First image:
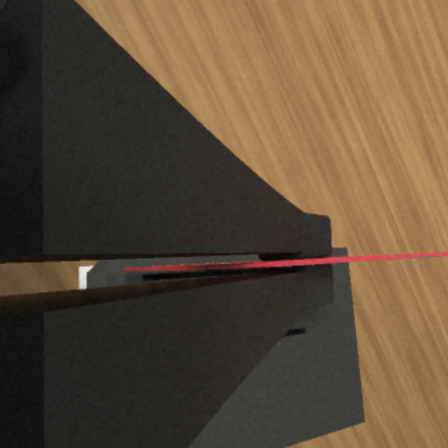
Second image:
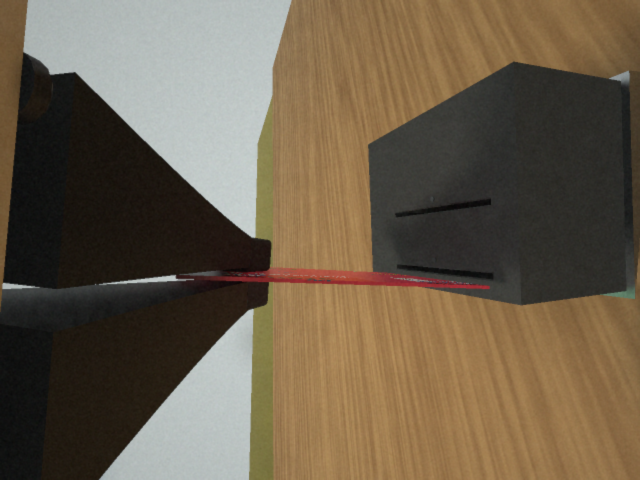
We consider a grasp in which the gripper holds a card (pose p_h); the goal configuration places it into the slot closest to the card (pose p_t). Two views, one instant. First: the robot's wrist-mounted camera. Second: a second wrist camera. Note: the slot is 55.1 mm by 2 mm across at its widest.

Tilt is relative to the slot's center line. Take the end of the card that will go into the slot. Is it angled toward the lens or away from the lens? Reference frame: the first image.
Away from the lens
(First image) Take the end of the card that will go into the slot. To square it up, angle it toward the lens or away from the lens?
Toward the lens
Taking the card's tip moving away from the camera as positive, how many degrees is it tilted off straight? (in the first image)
4°
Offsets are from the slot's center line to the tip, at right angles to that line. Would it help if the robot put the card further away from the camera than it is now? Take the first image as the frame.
Yes
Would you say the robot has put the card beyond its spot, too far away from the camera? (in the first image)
No
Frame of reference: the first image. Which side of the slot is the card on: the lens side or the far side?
the lens side
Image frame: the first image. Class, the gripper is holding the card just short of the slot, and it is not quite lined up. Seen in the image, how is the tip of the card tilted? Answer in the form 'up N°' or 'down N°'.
up 6°
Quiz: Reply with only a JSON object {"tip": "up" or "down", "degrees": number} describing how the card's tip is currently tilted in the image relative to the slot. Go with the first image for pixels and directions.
{"tip": "up", "degrees": 6}
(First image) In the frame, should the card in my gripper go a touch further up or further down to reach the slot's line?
down
